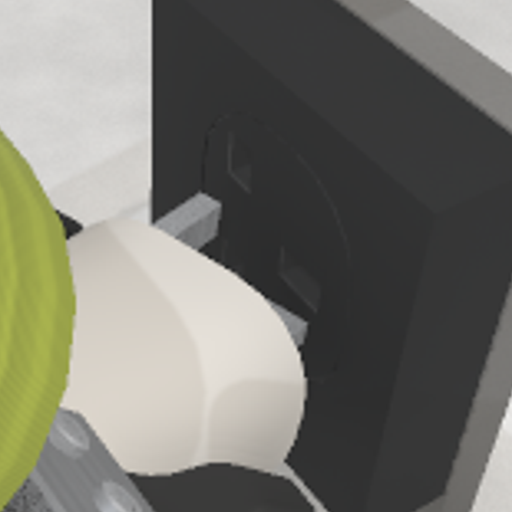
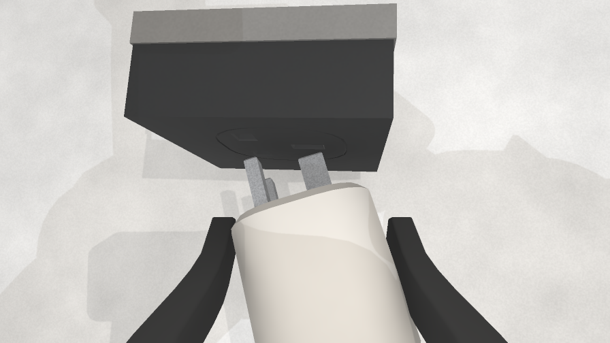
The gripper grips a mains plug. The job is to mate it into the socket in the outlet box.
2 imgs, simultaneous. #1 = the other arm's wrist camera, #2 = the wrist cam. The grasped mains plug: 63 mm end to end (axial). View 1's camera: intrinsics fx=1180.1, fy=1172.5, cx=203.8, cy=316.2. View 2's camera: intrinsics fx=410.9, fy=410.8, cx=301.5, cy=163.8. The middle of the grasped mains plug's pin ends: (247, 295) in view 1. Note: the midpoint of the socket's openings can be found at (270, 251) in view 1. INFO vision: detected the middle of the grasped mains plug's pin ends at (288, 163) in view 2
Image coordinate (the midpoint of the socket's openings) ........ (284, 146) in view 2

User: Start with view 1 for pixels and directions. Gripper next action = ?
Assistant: Tilt the mains plug's tail end 10 degrees toward the top of the picture and 18 degrees further from the camera, pivoting on its tip. Move the mains plug 4.9 mm toward the top of the picture and 5.8 mm nearer to the camera. Then push it straight in.
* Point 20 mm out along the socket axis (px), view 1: (160, 299)
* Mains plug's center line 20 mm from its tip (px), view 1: (169, 357)
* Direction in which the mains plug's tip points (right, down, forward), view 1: [0.60, -0.47, 0.65]
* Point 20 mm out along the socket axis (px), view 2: (280, 211)
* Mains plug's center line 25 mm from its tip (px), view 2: (308, 237)
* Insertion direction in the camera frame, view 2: [0.05, -0.98, 0.18]
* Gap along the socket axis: 3.8 mm
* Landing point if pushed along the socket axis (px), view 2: (288, 151)
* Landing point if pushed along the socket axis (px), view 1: (267, 286)

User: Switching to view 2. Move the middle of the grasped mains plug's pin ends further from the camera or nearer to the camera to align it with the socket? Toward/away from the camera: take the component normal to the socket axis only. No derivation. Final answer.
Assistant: Nearer

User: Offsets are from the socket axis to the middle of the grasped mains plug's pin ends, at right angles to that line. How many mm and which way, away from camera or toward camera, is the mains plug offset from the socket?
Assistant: 7.5 mm away from the camera.
